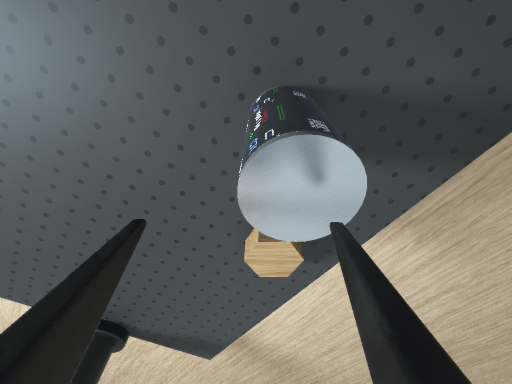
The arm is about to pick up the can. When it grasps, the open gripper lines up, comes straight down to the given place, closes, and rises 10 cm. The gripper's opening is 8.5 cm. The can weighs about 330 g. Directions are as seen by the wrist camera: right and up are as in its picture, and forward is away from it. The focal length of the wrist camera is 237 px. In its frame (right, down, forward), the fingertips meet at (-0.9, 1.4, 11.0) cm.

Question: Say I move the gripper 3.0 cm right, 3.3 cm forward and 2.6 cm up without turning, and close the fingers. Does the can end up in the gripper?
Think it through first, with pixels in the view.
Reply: Open fingertips: (221, 171) and (363, 173)
Their height above the table: 9.8 cm
Way in: clear.
The fingers overlap it by 2.4 cm from their tips.
Width at the pads: 6.5 cm
Once gripped, the pads press on it head-on.
Weight: about 330 g
Center of mass: (289, 148), 0.1 cm horizontally from the middle of where it's gripped
The pads can hold that.
Answer: Yes

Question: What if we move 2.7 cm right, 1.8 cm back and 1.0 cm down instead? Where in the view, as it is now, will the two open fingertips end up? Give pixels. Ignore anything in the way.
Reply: (195, 252) and (415, 255)

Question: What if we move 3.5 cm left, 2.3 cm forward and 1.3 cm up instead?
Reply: (103, 194) and (254, 196)
